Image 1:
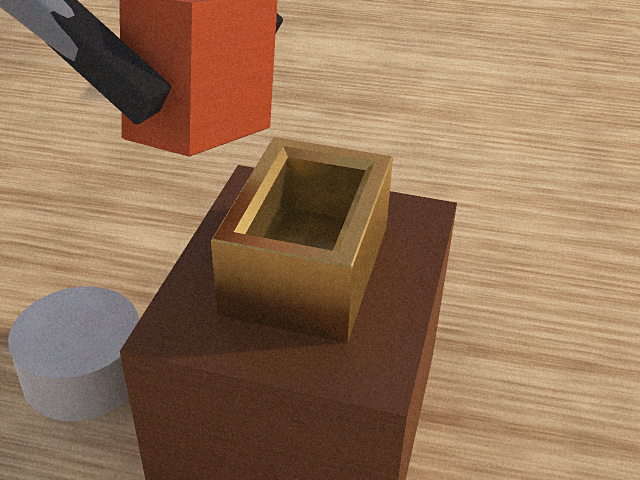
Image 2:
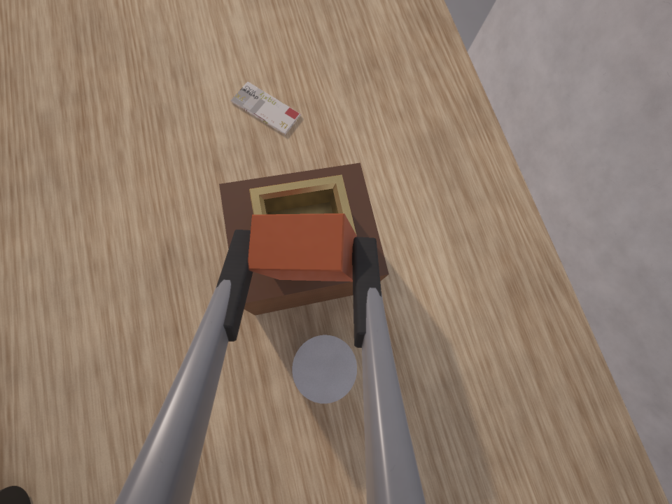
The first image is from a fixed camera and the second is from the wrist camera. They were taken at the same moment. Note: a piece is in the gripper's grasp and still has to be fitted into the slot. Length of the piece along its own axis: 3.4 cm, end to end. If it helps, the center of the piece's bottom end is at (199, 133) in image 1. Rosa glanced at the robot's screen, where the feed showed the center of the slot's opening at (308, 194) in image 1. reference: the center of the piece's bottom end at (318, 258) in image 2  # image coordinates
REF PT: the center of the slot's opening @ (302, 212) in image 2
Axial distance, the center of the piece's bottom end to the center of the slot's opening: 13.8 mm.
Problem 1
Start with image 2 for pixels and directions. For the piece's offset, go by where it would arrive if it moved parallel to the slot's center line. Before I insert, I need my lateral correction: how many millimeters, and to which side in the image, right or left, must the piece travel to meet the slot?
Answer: 8 mm, left
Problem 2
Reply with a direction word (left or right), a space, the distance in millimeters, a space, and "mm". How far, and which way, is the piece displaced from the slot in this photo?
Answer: right 8 mm
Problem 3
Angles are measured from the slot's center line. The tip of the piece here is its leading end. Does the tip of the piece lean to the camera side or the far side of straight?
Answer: It leans to the far side, by 5°.
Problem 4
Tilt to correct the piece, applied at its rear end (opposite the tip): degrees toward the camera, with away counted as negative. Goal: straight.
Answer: -5°
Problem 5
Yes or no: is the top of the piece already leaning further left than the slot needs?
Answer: yes
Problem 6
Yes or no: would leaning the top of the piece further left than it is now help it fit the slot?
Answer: no
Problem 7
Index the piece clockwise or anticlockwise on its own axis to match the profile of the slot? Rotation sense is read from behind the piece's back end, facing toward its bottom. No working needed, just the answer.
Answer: Anticlockwise
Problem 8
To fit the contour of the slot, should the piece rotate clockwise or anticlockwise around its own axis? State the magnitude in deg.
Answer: Anticlockwise, 15°
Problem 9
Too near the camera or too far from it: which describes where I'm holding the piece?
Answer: Too near the camera.
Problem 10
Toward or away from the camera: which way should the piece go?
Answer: Away from the camera
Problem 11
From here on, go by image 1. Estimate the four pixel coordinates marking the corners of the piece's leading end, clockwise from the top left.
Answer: (124, 139), (208, 114), (267, 128), (189, 156)
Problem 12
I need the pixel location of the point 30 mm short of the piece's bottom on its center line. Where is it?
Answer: (202, 9)
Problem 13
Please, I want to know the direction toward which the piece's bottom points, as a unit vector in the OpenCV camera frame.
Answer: [-0.08, 0.92, 0.39]
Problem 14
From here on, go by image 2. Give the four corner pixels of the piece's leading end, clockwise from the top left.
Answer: (284, 237), (355, 236), (354, 280), (281, 278)
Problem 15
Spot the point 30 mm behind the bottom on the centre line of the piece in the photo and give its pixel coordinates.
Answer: (298, 243)
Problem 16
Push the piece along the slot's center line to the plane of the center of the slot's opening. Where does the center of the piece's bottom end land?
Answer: (316, 265)
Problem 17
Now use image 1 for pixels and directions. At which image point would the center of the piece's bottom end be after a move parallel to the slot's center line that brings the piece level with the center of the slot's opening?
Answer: (203, 179)
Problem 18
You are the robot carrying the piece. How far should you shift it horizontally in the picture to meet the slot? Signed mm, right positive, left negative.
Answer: +27 mm
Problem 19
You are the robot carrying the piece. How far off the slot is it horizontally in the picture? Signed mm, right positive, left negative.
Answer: -27 mm
